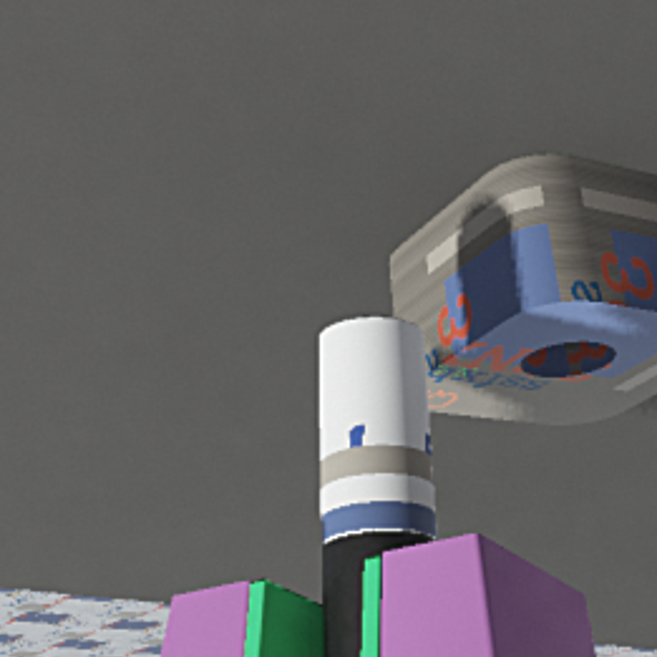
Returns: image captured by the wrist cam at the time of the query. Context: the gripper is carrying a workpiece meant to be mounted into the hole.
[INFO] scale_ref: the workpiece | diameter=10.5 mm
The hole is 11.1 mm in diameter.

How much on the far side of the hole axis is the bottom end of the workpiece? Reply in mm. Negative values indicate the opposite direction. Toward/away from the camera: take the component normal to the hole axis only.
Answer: -22.0

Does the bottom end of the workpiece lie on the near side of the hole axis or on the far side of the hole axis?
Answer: Near side

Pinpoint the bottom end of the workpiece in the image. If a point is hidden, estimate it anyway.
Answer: [371, 334]

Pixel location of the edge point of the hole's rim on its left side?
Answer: [519, 365]

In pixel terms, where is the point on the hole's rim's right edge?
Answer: [616, 354]

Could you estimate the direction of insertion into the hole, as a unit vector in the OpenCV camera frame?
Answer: [-0.07, -0.81, 0.59]

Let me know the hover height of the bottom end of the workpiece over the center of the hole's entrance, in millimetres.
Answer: 3.0 mm

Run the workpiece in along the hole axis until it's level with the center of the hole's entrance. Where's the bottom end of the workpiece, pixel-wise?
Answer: [369, 305]

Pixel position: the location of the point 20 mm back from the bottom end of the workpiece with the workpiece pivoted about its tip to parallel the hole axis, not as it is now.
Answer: [388, 544]

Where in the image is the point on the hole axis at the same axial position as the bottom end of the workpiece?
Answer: [572, 386]

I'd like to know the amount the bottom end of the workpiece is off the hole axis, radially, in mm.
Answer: 30.1 mm
